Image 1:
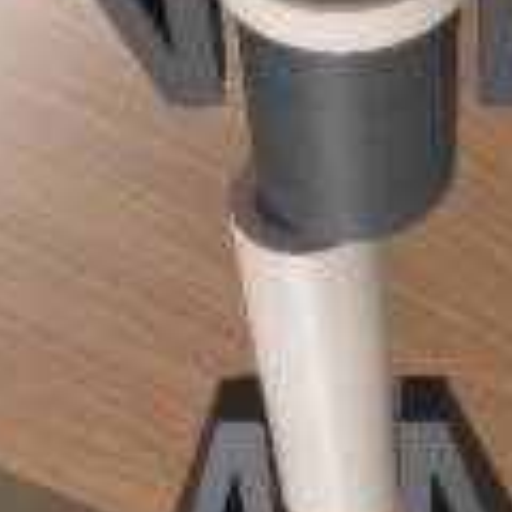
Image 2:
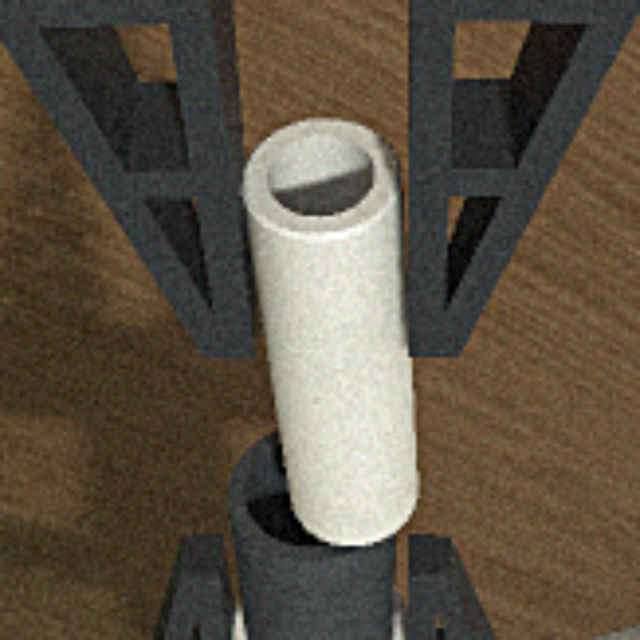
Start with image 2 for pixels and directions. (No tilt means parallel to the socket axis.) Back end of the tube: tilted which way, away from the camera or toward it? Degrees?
Toward the camera, 4°
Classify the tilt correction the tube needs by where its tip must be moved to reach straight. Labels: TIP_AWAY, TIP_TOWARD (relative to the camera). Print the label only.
TIP_TOWARD
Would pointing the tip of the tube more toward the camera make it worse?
No
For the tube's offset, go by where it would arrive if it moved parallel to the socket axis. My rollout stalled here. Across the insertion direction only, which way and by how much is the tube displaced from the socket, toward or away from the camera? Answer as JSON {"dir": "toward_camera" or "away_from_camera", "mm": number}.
{"dir": "toward_camera", "mm": 2.1}
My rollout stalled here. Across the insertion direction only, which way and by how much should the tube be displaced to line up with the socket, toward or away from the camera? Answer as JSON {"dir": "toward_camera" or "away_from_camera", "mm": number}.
{"dir": "away_from_camera", "mm": 2.1}
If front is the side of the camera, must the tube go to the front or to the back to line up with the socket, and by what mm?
To the back, 2.1 mm.
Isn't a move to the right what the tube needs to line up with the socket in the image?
No
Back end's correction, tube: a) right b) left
a
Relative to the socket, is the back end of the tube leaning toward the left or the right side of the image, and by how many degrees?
Toward the left side, 2 degrees
